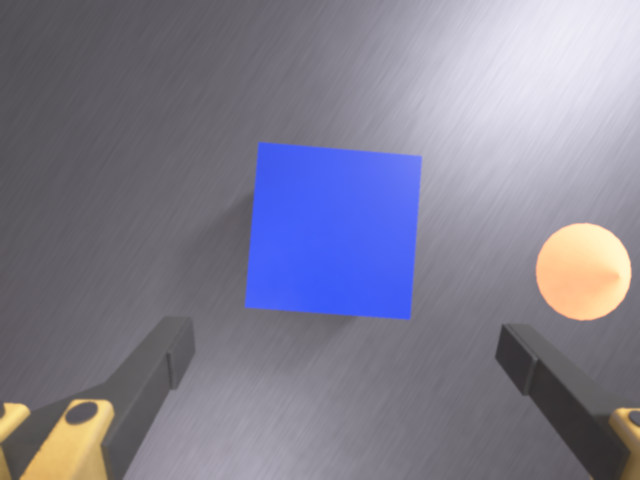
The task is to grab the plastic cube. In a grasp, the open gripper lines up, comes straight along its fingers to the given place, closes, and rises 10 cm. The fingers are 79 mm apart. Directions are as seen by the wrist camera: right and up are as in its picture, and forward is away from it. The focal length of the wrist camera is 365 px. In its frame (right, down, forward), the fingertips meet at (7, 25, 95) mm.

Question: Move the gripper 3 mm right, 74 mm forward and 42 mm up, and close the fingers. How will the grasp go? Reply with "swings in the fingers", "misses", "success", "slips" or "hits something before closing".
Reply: success

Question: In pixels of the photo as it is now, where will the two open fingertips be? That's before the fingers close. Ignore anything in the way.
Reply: (255, 201) and (425, 205)

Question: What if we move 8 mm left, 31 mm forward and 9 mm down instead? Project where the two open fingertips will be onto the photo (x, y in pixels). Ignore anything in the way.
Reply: (203, 336) and (431, 341)

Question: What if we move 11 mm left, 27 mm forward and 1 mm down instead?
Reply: (189, 316) and (425, 321)

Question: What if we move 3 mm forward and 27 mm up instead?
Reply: (198, 231) and (492, 239)

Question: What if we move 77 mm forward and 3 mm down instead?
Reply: (251, 298) and (419, 302)

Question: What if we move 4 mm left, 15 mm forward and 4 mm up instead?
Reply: (198, 309) and (460, 314)

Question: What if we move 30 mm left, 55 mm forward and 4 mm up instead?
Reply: (166, 290) and (360, 294)

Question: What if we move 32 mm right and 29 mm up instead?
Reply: (318, 223) and (619, 231)
